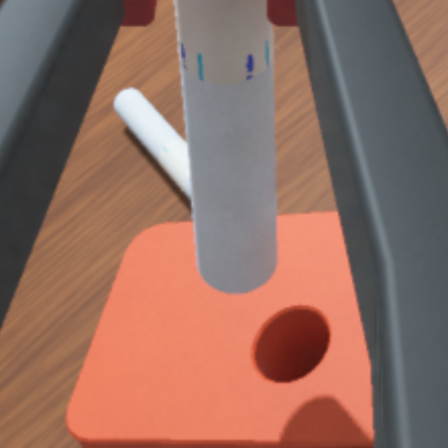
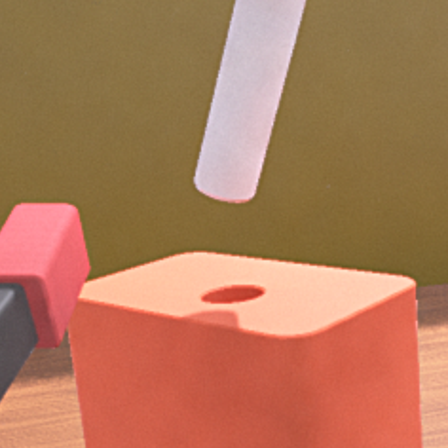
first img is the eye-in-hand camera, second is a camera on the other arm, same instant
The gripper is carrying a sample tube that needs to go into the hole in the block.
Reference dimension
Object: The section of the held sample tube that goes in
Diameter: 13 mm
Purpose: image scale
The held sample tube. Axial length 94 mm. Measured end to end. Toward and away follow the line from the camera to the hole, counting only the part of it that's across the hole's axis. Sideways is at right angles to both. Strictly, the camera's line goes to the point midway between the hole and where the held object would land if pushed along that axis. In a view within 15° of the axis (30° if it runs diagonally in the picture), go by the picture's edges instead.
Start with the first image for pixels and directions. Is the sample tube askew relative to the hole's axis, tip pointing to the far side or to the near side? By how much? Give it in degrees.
12° to the far side
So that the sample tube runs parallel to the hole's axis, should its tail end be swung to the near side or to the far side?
far side
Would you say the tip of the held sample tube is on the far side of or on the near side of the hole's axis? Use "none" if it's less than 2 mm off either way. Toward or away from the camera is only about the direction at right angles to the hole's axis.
none
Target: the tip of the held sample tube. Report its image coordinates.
[237, 263]
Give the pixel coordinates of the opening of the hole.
[290, 343]
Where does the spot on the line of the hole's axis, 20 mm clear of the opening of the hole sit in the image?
[243, 275]
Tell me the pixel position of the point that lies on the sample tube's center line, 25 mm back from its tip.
[232, 157]
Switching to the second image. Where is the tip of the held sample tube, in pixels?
[223, 191]
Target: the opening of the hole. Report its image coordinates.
[232, 293]
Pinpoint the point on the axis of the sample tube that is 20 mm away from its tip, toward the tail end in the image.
[245, 101]
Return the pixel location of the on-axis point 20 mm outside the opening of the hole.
[223, 203]
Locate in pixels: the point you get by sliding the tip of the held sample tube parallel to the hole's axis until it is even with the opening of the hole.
[233, 293]
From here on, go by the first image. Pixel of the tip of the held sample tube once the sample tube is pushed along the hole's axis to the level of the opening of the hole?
[291, 341]
